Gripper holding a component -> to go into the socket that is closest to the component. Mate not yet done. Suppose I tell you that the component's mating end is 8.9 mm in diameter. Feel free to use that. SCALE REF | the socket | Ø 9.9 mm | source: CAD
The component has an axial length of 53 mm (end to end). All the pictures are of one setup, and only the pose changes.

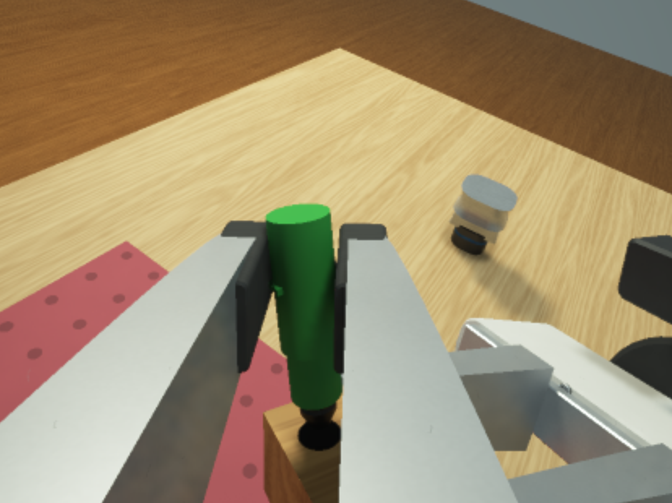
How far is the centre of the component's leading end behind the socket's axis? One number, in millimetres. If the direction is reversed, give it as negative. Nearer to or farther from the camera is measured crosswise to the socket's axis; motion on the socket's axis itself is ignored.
3.1

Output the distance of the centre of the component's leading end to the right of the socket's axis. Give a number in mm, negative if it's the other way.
0.0

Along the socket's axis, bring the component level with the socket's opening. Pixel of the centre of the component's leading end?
(319, 424)

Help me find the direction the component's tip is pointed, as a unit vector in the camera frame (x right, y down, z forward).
[0.08, 0.98, 0.17]

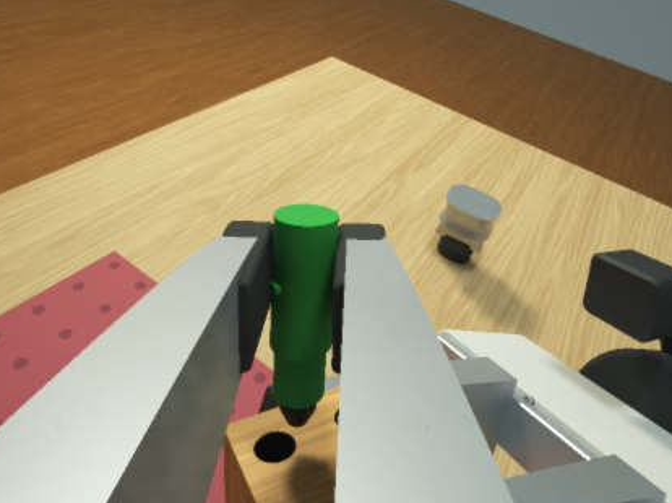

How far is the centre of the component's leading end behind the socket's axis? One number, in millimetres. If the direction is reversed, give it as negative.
-0.9

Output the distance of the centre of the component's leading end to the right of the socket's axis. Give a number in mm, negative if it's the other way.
5.4

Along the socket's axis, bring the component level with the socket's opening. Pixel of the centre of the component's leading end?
(297, 447)

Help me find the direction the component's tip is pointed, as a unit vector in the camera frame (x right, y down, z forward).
[-0.06, 0.98, 0.20]
